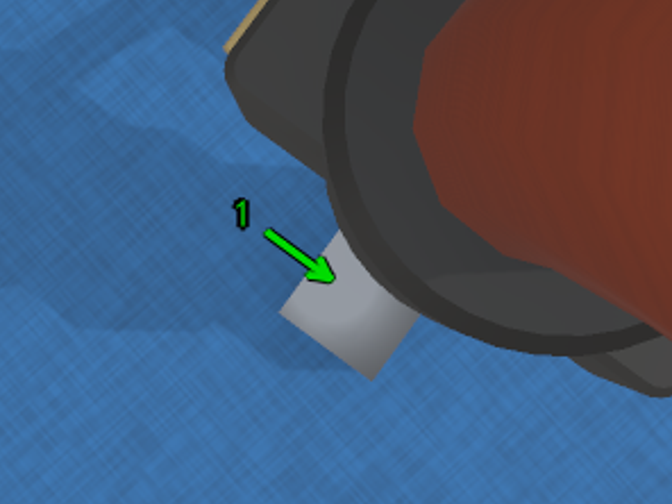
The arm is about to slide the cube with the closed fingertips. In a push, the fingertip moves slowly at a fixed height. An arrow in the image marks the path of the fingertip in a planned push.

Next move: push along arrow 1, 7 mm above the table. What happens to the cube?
It slides along with almost no turn.
